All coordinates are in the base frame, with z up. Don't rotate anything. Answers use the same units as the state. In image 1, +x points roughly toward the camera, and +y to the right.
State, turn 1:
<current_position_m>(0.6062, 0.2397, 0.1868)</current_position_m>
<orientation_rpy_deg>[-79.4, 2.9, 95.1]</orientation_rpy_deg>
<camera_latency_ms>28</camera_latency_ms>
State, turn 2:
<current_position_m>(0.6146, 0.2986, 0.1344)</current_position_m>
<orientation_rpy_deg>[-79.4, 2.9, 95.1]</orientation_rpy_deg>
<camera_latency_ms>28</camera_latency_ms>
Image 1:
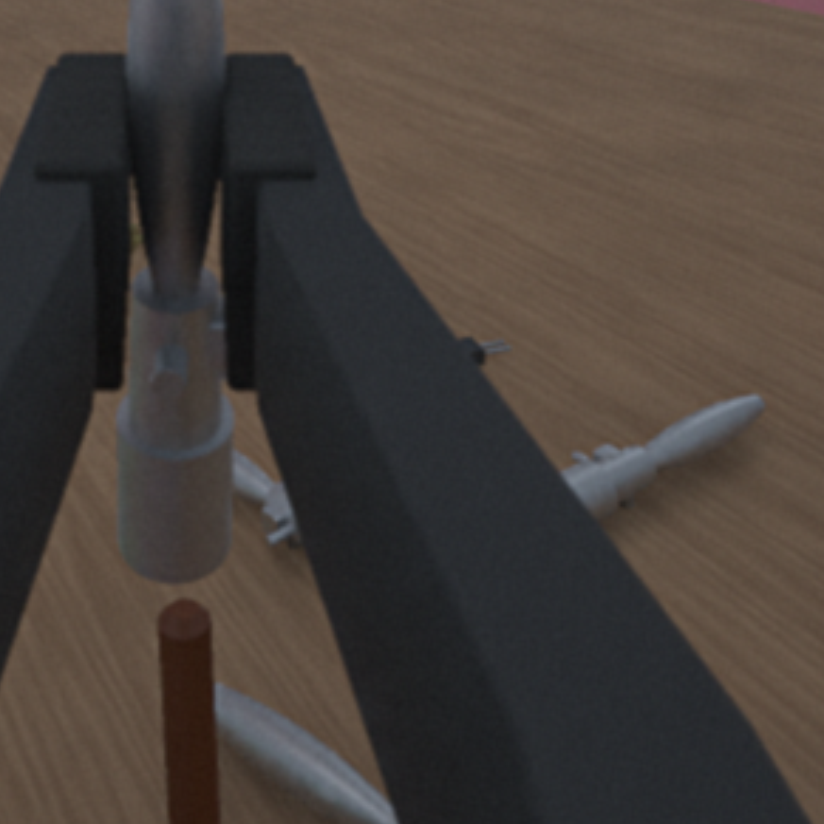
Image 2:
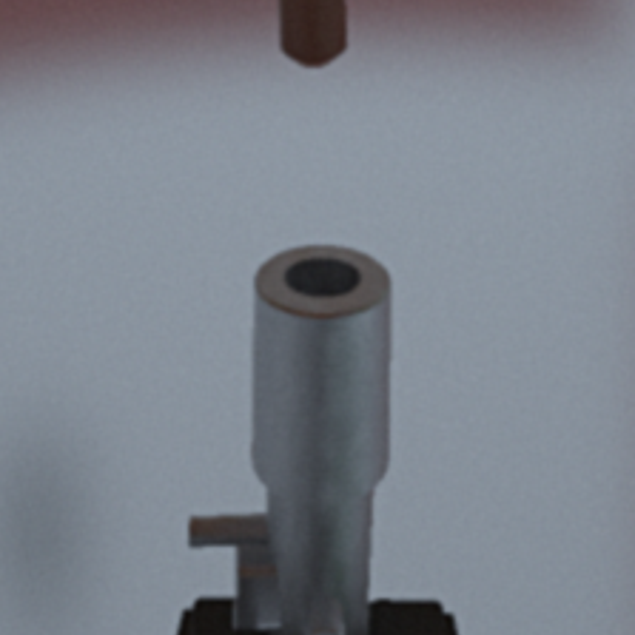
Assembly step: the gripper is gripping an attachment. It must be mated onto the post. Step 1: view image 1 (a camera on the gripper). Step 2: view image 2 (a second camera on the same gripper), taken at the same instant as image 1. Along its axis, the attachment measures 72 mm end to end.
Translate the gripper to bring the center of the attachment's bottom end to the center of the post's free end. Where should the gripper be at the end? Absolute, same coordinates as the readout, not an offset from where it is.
(0.6054, 0.2980, 0.1198)

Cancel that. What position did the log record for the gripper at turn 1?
(0.6062, 0.2397, 0.1868)
